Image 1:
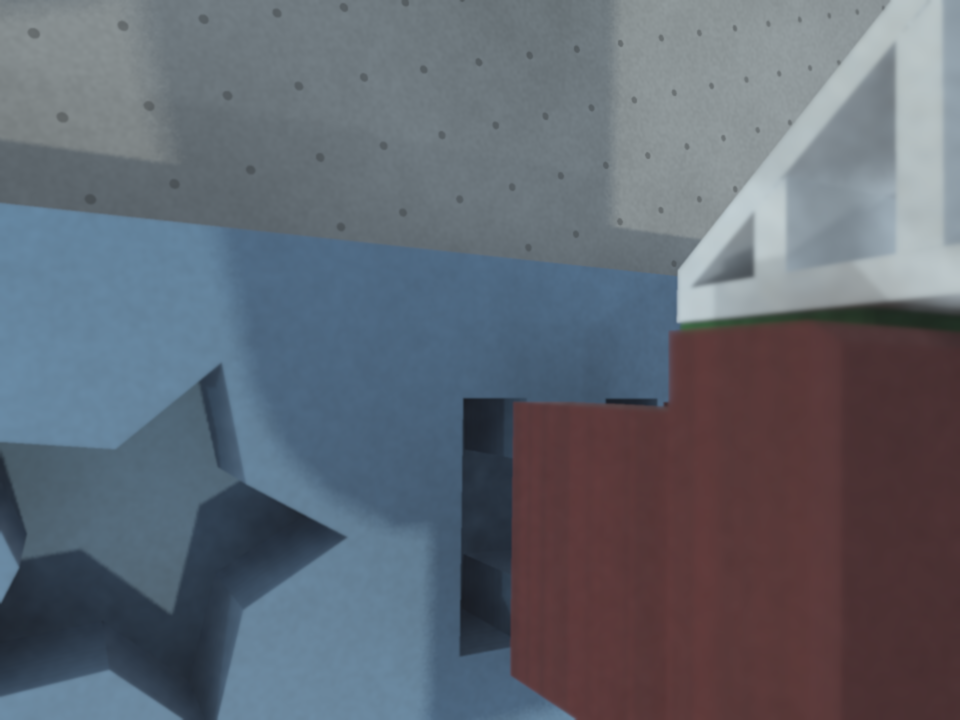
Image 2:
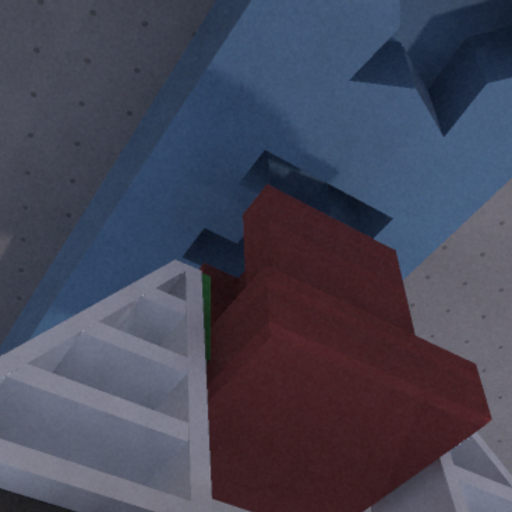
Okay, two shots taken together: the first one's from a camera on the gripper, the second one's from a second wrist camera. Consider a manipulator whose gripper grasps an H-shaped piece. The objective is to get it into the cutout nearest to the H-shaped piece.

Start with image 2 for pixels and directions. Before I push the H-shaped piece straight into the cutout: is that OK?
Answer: Yes. It's lined up and straight, so push it straight in.
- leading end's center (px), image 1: [618, 526]
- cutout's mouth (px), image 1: [566, 517]
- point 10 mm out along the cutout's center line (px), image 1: [624, 533]
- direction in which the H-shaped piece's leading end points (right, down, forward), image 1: [-0.48, 0.02, 0.87]
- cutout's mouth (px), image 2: [285, 238]
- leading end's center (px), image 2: [287, 269]
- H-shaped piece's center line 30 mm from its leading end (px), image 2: [300, 411]
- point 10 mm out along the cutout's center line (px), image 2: [288, 277]
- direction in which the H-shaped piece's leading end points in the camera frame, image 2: [0.01, -0.73, 0.69]
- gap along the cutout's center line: 8.7 mm
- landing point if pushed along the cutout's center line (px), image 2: [284, 236]
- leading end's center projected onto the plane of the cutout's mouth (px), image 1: [568, 513]
